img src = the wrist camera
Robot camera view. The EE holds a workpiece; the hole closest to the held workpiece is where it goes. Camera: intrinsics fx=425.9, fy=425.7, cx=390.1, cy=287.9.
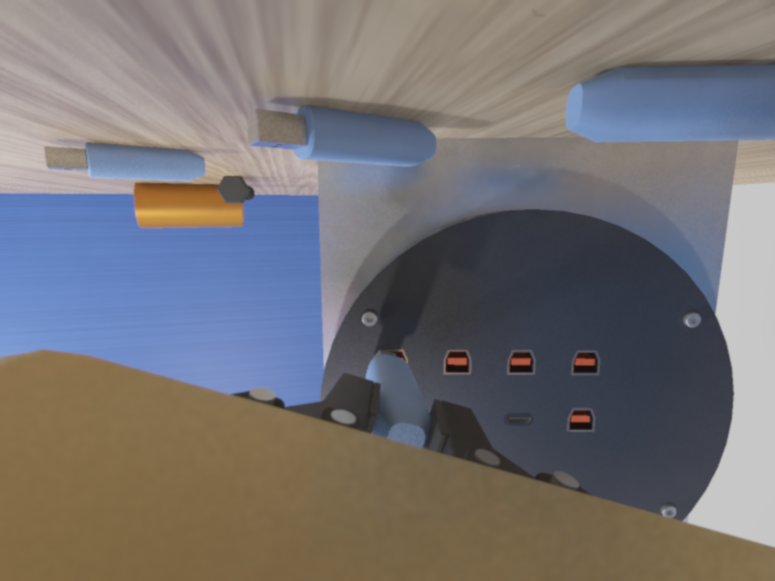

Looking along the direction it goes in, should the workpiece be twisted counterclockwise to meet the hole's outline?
Yes.

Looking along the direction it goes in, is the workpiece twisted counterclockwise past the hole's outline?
No.

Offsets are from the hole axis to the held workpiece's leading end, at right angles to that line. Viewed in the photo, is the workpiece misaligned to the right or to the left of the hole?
Left

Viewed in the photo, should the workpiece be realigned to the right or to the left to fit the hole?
Right

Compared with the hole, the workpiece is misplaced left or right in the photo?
Left

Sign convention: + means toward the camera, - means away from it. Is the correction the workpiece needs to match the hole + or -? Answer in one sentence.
The correction is -.

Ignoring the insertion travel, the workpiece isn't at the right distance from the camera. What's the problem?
It's too close to the camera.

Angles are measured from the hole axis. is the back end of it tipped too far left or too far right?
right

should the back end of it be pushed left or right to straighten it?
left

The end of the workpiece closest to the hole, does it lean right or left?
It leans left.
